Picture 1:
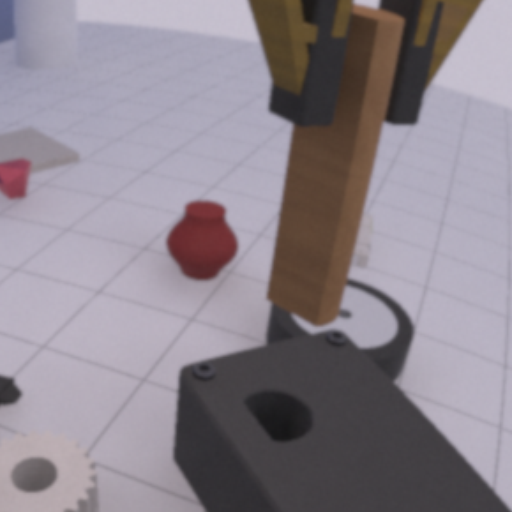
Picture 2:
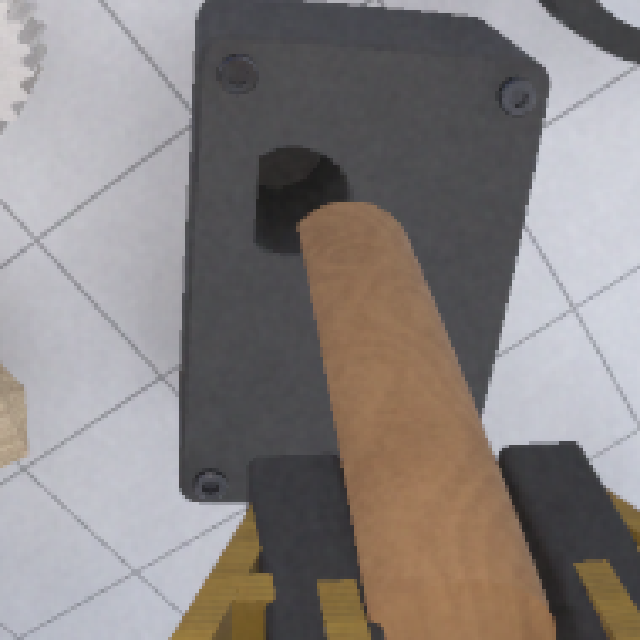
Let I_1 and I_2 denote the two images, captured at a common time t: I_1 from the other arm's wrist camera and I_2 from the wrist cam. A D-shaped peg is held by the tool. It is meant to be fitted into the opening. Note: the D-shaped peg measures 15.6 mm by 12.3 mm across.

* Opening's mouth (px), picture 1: (276, 414)
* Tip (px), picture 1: (302, 304)
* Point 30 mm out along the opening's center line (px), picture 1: (299, 306)
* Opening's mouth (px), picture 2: (292, 202)
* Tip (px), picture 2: (347, 261)
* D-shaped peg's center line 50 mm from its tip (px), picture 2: (422, 547)
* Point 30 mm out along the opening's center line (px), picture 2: (316, 297)
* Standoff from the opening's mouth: 27.2 mm
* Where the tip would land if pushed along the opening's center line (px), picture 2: (320, 180)
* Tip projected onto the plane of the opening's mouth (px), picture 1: (282, 400)
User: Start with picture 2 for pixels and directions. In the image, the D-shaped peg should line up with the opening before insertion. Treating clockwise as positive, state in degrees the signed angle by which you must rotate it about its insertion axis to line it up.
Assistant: +21.3°
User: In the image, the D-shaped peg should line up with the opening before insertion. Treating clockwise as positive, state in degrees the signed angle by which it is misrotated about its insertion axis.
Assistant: -21.3°
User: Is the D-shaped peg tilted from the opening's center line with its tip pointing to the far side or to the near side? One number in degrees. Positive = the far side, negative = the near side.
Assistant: -0.6
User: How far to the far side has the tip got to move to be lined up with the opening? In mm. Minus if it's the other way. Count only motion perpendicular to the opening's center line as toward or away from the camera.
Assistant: 2.1
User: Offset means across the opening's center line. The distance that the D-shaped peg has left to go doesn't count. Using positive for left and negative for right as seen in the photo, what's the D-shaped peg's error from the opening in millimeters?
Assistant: -4.8 mm
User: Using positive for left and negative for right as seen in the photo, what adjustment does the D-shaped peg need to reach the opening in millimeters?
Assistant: +4.8 mm
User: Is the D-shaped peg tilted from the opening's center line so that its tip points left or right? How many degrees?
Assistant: Right, 1.4°
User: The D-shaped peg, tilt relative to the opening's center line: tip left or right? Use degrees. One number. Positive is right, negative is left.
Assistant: 1.4
